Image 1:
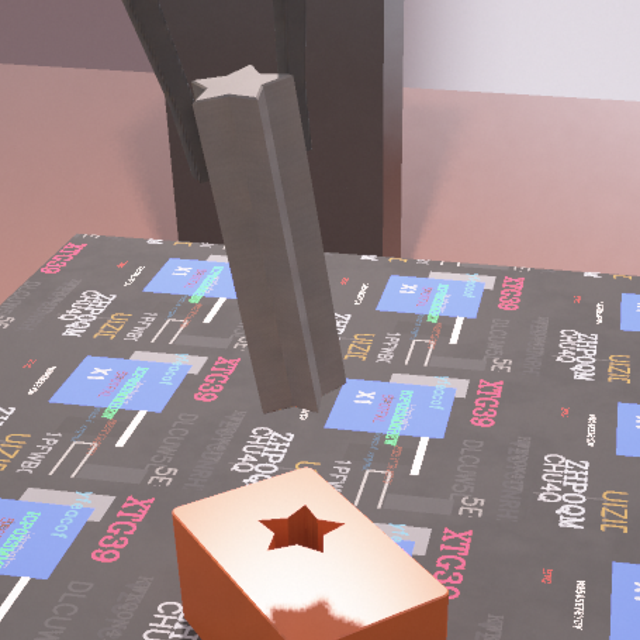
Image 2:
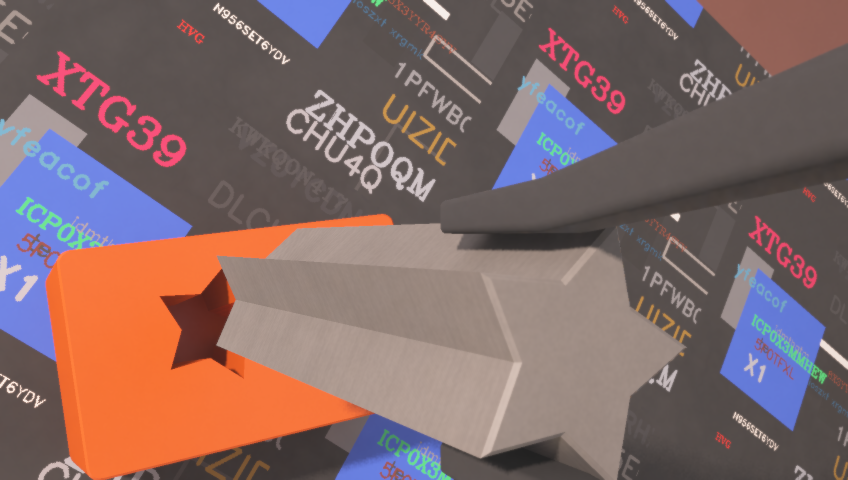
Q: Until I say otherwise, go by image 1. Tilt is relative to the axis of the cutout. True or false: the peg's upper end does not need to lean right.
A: false
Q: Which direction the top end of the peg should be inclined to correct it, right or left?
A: It should be inclined to the right.
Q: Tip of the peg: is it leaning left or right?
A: Right.
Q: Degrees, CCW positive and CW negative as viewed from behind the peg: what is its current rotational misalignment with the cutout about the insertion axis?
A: -7°
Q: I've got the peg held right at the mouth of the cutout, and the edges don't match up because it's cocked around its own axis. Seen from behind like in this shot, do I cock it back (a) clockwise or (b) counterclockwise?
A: b
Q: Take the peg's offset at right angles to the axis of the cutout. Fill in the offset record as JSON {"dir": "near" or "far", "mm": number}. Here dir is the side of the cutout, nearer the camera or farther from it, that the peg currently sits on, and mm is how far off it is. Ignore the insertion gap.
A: {"dir": "far", "mm": 1}
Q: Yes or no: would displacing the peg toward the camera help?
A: Yes
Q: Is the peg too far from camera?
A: Yes
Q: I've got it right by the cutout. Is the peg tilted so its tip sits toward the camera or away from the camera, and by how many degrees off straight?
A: Tip away from the camera, 4°
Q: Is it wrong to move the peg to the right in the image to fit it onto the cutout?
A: Yes
